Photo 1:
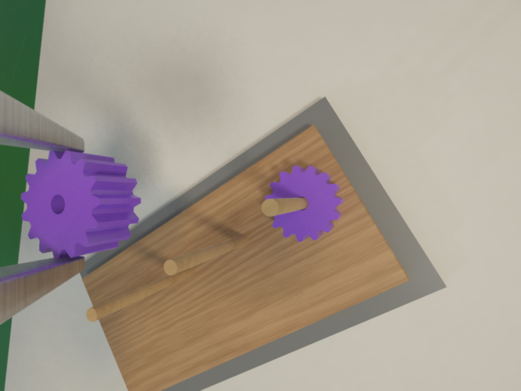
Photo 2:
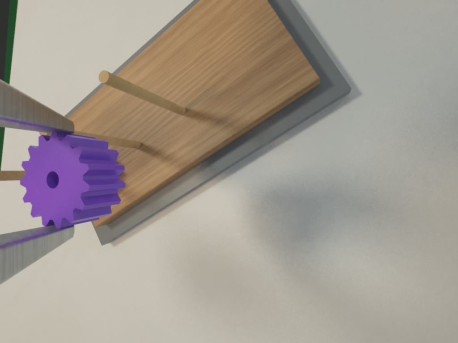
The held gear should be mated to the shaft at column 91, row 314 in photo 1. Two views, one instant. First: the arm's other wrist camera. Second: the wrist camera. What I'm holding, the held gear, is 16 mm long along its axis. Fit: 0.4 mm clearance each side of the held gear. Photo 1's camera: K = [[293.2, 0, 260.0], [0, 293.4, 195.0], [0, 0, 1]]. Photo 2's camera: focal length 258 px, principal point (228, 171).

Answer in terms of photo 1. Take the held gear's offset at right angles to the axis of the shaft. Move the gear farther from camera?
Yes

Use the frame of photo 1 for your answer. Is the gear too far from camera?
No

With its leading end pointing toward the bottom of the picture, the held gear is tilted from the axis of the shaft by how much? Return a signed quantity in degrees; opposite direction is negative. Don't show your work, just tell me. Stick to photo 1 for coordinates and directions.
0.0

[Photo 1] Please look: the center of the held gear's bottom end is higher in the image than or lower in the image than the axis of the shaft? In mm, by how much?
37.7 mm higher
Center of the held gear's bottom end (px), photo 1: (103, 203)
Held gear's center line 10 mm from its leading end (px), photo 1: (77, 203)
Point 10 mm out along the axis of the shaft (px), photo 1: (64, 326)
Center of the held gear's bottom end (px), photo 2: (92, 178)
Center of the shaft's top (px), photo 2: (103, 76)
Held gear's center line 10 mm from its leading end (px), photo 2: (69, 179)
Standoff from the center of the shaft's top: 0.2 mm
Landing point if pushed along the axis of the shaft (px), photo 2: (92, 178)
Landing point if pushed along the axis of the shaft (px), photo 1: (103, 203)

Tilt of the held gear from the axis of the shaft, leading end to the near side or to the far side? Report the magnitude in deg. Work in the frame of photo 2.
0.0°

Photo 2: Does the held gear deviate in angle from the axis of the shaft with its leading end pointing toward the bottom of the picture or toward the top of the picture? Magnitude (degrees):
0.0°
